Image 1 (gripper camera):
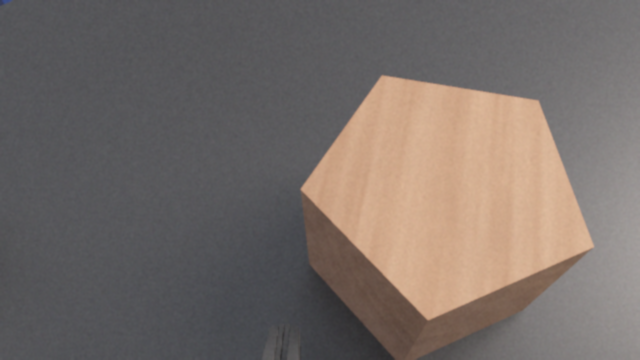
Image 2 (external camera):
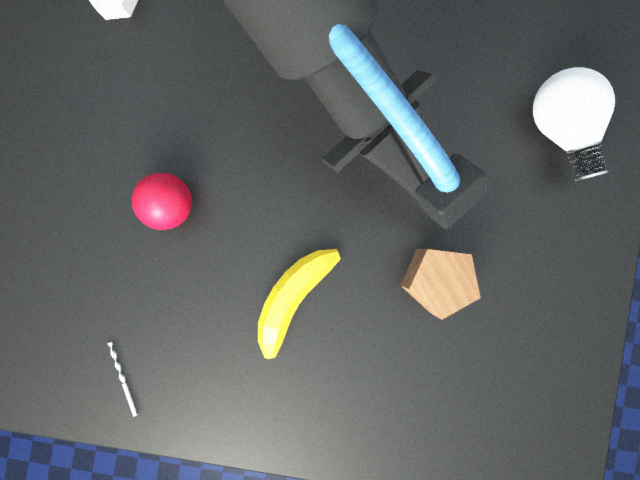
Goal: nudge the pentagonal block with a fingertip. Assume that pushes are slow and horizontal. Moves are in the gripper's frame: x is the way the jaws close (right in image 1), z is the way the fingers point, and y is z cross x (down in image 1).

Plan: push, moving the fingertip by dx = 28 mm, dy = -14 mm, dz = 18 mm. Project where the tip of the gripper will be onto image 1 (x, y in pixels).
[407, 237]

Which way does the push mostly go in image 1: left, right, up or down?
right

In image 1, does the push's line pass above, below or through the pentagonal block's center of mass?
Through it

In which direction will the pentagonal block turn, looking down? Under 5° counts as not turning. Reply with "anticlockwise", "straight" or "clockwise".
straight
